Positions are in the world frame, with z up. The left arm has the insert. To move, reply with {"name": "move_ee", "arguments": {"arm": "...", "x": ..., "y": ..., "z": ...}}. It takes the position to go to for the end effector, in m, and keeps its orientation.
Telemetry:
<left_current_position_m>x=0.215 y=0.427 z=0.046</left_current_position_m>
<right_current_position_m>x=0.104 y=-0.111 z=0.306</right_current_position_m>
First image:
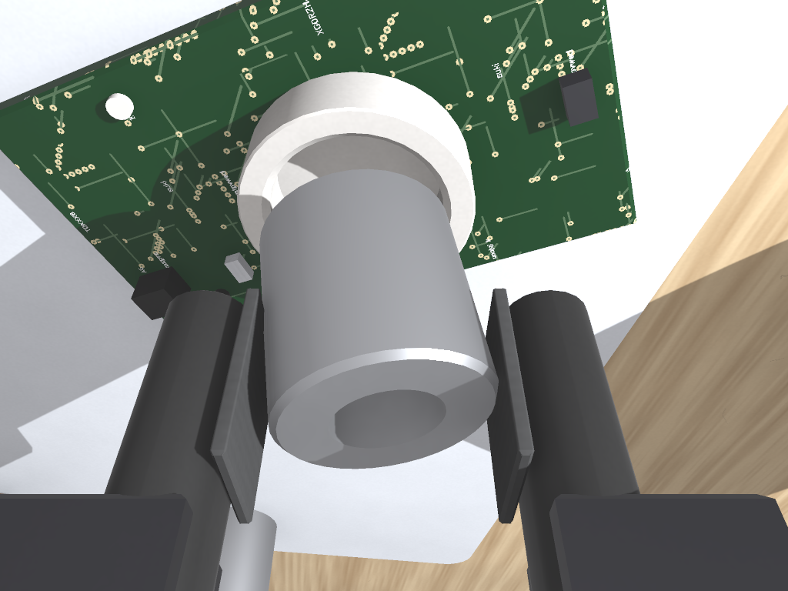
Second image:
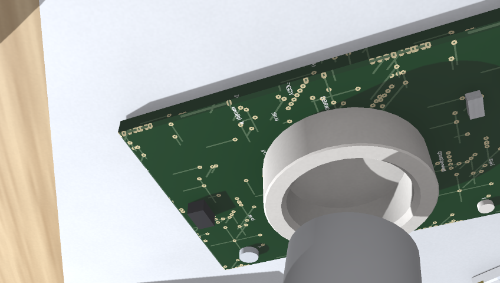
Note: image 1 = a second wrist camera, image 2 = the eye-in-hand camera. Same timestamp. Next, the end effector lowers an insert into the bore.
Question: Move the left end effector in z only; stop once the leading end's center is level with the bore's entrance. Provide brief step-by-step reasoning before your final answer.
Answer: Now at x=0.215 y=0.427 z=0.046
Move by x=0.000 y=0.000 z=-0.012
x: 0.215 + 0.000 = 0.215
y: 0.427 + 0.000 = 0.427
z: 0.046 - 0.012 = 0.034
So: {"name": "move_ee", "arguments": {"arm": "left", "x": 0.215, "y": 0.427, "z": 0.034}}
